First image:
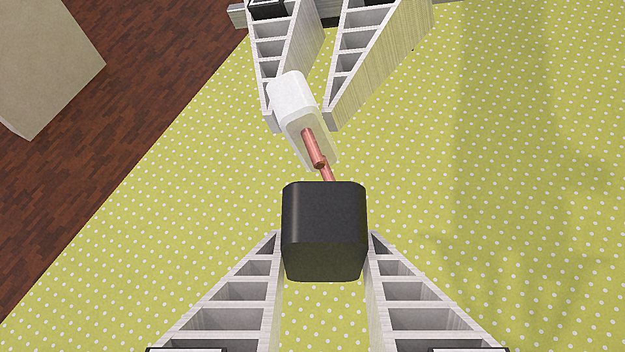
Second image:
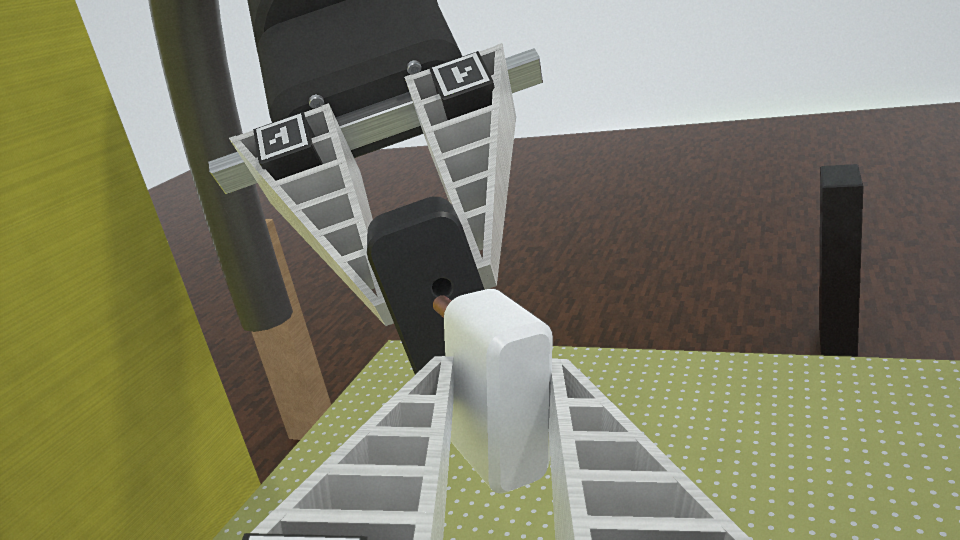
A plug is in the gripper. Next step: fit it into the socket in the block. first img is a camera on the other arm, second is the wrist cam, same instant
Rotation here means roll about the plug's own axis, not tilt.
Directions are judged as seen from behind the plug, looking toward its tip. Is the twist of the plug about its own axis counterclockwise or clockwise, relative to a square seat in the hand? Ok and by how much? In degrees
2 deg counterclockwise
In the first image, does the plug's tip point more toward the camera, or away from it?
toward
